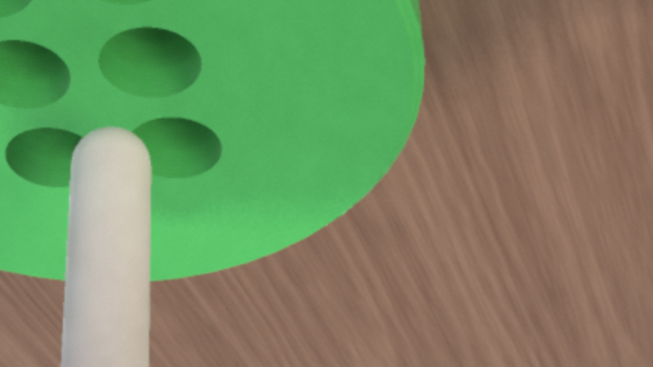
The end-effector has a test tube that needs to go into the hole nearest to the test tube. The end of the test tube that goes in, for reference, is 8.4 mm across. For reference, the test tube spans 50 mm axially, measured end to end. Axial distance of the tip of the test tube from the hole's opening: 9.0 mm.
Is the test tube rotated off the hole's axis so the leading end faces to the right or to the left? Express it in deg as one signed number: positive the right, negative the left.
-3
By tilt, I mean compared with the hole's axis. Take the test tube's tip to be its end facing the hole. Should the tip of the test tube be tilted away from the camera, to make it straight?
Yes
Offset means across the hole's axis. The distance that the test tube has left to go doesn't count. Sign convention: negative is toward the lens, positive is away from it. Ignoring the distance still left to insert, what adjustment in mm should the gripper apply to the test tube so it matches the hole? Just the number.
-2
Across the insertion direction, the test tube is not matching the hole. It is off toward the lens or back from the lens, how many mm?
Back from the lens, 2 mm.
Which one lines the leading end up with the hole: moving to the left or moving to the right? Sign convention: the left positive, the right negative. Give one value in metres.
-0.003
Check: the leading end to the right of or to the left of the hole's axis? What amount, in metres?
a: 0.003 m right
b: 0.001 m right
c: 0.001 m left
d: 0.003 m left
d
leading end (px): [112, 134]
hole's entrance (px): [150, 63]
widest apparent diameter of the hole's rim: 103 px
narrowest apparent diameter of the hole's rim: 70 px
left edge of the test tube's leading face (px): [94, 133]
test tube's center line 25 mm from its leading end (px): [105, 347]
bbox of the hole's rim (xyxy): [98, 27, 201, 97]
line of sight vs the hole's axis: 47°
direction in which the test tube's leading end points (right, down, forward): [0.01, -0.82, 0.57]
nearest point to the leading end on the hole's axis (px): [145, 126]
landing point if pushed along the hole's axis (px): [118, 71]
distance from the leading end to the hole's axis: 0.004 m
